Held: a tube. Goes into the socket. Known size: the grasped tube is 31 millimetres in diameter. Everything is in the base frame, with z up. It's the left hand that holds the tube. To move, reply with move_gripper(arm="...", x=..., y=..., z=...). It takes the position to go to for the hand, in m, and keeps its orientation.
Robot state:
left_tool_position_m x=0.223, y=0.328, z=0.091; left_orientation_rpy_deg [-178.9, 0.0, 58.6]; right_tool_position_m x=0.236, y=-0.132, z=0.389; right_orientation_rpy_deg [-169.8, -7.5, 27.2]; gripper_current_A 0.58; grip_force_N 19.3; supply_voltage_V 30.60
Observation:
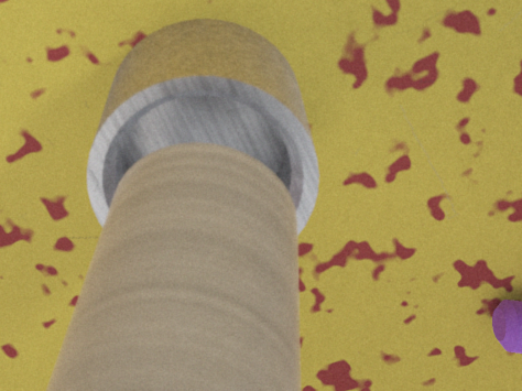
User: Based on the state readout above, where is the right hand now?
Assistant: x=0.236, y=-0.132, z=0.389
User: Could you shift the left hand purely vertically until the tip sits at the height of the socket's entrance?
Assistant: move_gripper(arm="left", x=0.223, y=0.328, z=0.079)
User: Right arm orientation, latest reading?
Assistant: [-169.8, -7.5, 27.2]
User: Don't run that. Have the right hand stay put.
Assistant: move_gripper(arm="right", x=0.236, y=-0.132, z=0.389)
